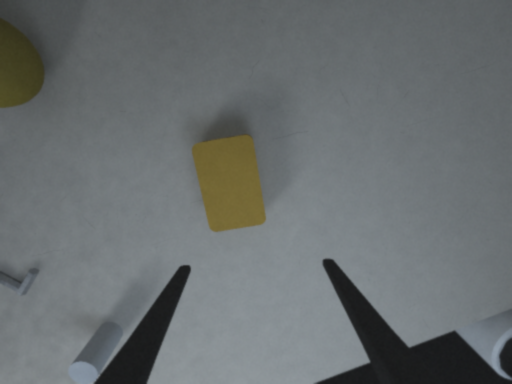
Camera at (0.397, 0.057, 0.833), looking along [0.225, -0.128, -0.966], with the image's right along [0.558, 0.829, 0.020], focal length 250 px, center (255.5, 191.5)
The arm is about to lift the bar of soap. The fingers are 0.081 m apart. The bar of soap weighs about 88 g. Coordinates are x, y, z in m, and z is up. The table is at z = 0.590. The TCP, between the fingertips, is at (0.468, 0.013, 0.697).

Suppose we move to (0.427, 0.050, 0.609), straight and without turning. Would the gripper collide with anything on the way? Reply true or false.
true

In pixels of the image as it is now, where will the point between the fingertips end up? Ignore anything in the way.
(263, 157)

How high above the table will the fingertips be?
0.019 m

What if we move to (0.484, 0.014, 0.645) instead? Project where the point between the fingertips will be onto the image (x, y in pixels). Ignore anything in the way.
(267, 245)

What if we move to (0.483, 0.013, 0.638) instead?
(264, 240)

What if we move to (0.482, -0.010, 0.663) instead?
(241, 269)

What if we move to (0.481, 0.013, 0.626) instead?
(263, 233)

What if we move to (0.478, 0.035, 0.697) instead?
(295, 259)

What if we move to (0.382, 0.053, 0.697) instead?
(227, 104)

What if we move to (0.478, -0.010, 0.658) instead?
(238, 263)

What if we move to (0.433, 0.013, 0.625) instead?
(232, 190)
